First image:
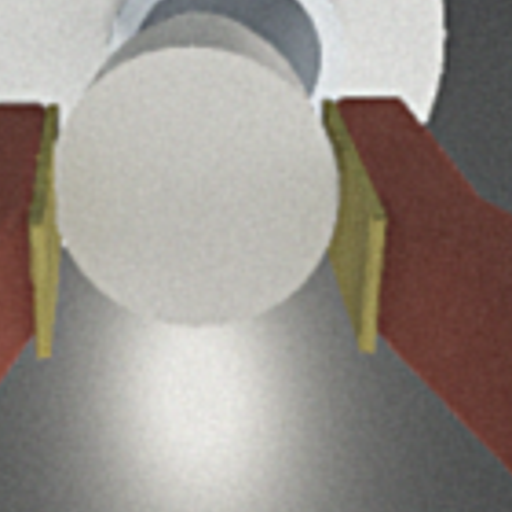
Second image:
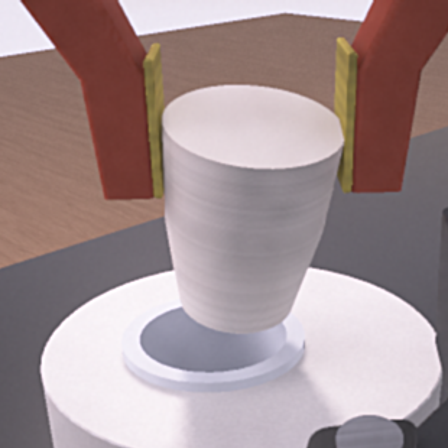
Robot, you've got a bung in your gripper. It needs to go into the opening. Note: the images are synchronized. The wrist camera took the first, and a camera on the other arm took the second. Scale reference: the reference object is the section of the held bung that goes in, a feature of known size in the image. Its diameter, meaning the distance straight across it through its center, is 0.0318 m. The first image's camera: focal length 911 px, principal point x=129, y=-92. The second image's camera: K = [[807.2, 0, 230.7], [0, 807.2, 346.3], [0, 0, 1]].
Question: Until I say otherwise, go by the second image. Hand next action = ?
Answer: Swing the bung's back end 5.8° left and 11.7° away from the camera, pivoting on its leading end. Move the bung 5.4 mm left. Then push it straight in.
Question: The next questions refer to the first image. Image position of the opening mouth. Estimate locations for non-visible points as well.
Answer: x=226, y=62
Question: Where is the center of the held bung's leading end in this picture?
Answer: x=199, y=88
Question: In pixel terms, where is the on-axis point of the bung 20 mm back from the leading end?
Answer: x=196, y=131
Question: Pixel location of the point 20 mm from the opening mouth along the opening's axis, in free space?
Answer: x=241, y=124
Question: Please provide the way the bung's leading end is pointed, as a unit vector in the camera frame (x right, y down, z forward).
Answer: [0.10, -0.09, 0.99]
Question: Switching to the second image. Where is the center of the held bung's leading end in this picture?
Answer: x=236, y=296
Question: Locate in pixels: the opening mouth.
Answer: x=213, y=334
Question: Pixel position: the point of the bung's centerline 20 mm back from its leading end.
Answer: x=244, y=217
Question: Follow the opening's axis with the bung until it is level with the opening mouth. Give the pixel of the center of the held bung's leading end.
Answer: x=237, y=333
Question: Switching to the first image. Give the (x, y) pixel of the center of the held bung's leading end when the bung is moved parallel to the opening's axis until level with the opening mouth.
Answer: x=194, y=63
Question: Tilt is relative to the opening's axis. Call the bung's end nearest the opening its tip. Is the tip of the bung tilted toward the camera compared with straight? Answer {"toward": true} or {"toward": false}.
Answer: {"toward": false}
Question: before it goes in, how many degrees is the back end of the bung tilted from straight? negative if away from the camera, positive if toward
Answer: +12.6°
